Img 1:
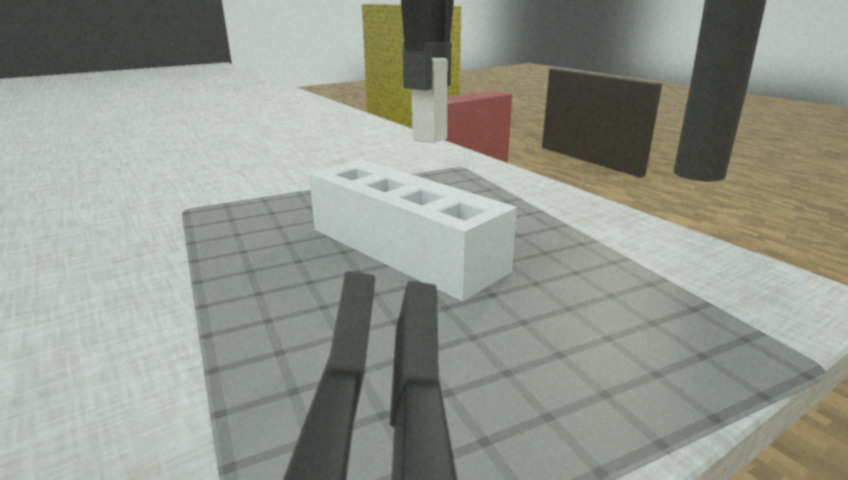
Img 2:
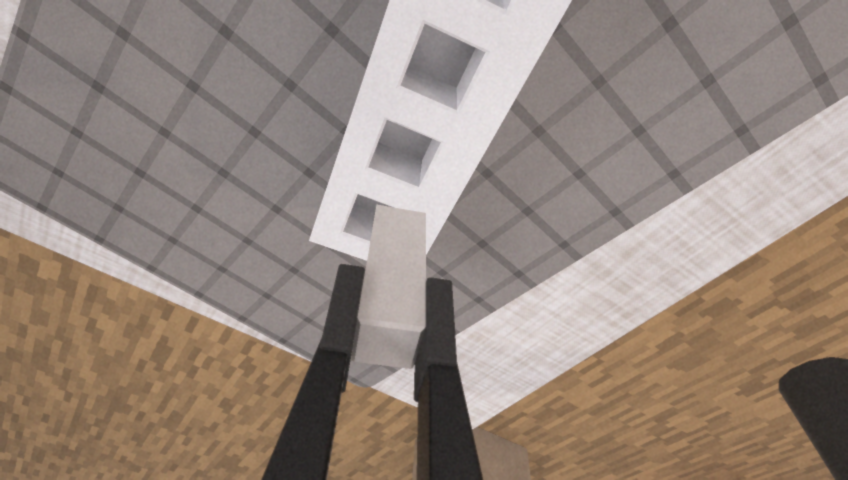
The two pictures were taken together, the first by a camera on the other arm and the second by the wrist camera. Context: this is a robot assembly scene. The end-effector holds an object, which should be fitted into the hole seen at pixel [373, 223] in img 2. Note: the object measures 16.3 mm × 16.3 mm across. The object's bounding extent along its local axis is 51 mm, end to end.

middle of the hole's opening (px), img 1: (462, 210)
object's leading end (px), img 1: (430, 140)
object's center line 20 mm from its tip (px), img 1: (429, 109)
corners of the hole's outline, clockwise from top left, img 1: (437, 210), (460, 201), (487, 209), (464, 219)
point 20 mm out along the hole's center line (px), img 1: (463, 180)
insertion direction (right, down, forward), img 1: [0.01, 0.90, 0.43]
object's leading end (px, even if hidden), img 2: (397, 227)
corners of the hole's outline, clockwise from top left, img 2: (357, 195), (406, 213), (388, 249), (342, 233)
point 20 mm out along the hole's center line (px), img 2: (366, 252)
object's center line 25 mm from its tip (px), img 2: (393, 276)
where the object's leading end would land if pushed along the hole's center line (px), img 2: (407, 168)
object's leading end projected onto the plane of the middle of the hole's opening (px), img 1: (430, 196)
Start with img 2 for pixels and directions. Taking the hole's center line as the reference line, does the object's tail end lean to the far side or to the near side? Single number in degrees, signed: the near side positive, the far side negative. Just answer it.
2
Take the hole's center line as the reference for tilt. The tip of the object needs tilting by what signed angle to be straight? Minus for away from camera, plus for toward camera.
+2°
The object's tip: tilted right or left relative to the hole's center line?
left
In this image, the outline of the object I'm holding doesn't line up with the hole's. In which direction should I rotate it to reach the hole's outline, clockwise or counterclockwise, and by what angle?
Clockwise, 12°.
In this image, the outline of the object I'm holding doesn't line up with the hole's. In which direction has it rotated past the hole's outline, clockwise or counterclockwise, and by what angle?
Counterclockwise, 12°.
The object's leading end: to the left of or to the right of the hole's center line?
right
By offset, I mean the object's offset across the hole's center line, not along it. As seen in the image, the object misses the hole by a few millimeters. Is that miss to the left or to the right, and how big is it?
To the right, 9.2 mm
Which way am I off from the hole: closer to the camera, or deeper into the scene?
Closer to the camera.
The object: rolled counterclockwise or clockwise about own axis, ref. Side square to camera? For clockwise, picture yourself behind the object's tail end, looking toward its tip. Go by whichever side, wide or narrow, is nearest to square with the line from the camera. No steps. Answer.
clockwise
